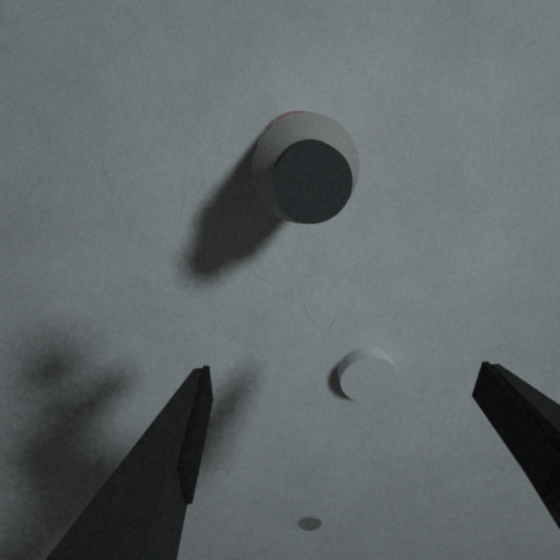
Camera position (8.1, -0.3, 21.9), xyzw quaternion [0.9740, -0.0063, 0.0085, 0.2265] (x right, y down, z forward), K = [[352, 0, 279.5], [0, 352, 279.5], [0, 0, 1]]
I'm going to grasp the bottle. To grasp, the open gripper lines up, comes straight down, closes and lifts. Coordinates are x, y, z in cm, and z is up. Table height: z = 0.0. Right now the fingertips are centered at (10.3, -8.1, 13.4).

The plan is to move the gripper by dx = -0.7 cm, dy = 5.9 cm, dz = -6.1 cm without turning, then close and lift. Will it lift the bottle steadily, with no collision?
Yes.
